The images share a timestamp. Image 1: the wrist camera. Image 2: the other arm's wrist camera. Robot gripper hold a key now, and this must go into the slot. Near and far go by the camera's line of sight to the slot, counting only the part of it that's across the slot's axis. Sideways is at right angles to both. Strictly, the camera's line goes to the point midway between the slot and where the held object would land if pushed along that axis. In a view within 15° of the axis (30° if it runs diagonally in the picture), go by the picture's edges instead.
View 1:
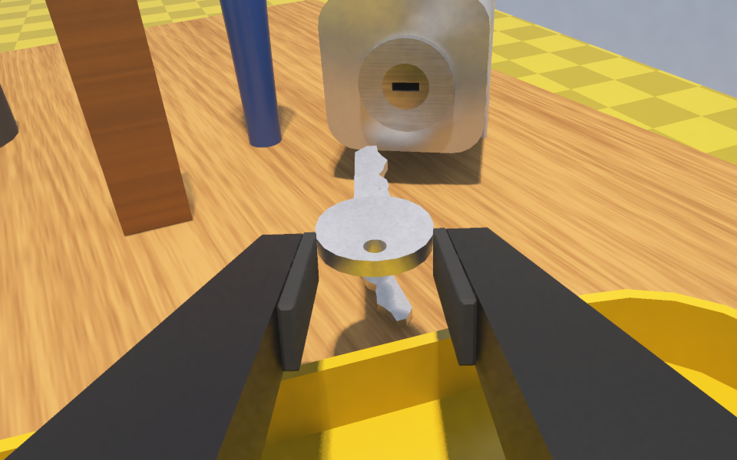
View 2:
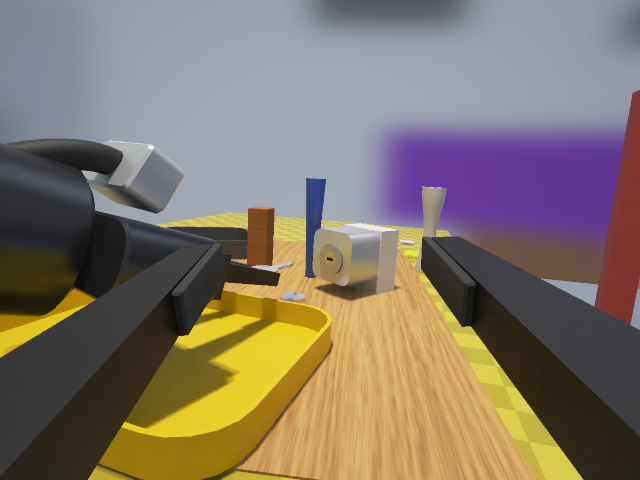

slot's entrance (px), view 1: (405, 86)
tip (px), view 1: (371, 150)
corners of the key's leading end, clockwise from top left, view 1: (366, 146), (376, 145), (376, 155), (367, 155)
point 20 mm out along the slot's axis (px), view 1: (394, 114)
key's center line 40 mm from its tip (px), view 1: (375, 253)
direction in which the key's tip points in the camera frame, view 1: [-0.01, -0.55, 0.83]
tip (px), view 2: (292, 264)
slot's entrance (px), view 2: (329, 259)
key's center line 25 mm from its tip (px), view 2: (271, 269)
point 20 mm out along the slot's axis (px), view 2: (313, 261)
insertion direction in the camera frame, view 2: [0.73, -0.07, 0.68]
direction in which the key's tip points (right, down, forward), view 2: [0.57, -0.10, 0.81]
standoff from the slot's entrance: 41.5 mm
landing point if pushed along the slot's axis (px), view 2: (328, 258)
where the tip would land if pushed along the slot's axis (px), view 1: (399, 86)
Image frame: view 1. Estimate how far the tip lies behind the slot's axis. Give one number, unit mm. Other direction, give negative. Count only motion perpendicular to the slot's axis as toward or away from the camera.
0.7
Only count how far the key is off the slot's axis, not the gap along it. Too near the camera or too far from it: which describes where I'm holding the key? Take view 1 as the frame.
Too far from it.
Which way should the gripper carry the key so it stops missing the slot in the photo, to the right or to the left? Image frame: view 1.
It should carry it to the right.
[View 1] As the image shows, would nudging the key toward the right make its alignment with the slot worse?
No
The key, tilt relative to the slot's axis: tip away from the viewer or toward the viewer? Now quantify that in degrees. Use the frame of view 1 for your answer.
away, 4°
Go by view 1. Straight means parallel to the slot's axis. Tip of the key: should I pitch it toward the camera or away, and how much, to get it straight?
Toward, 4°
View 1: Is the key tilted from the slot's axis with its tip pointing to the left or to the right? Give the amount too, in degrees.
left, 11°
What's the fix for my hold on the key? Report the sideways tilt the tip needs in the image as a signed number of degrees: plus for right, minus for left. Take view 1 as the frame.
11°
